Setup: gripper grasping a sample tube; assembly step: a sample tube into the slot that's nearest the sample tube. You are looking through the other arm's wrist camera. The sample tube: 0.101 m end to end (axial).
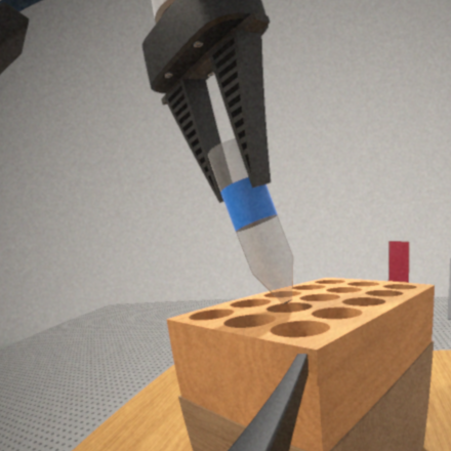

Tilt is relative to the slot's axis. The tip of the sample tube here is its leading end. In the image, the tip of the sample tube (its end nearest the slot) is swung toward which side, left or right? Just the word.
right

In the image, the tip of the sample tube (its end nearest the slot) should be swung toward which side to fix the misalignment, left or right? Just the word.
left

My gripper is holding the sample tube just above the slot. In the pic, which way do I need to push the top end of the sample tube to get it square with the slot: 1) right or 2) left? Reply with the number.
1
